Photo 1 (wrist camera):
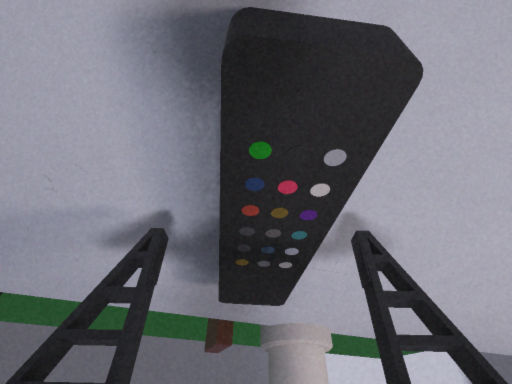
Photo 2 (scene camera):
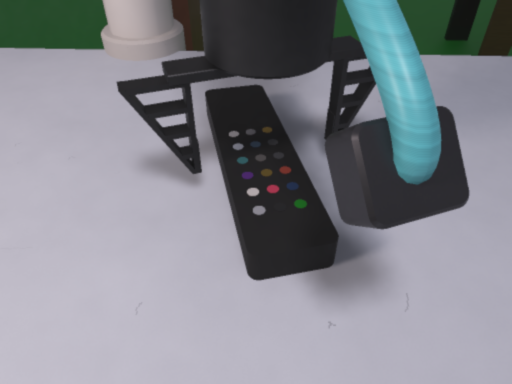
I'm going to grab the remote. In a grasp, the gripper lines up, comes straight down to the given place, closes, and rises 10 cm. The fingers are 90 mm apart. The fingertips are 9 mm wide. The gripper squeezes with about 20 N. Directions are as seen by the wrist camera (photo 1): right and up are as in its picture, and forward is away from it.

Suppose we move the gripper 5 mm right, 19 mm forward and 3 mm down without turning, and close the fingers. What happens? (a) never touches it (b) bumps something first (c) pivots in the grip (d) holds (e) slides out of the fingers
d
